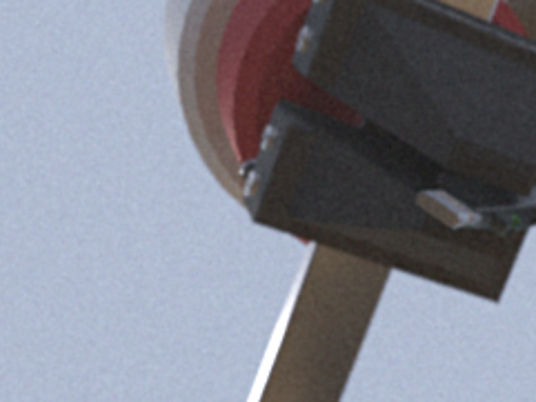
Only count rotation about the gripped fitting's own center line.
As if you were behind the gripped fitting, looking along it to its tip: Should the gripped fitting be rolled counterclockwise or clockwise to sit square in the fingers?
Clockwise
